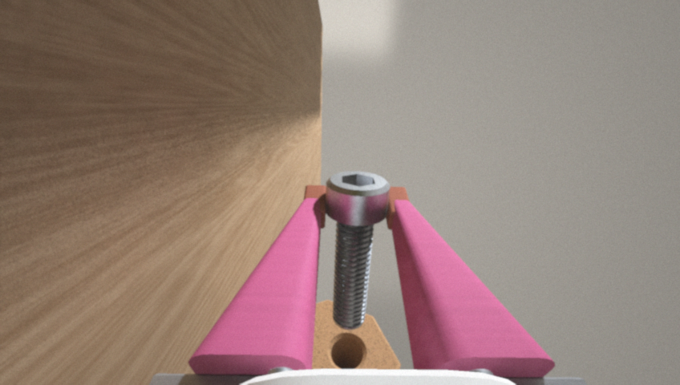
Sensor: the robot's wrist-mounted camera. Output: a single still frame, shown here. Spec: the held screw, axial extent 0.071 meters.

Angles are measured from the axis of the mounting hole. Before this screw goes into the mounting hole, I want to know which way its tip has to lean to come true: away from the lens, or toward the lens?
Away from the lens
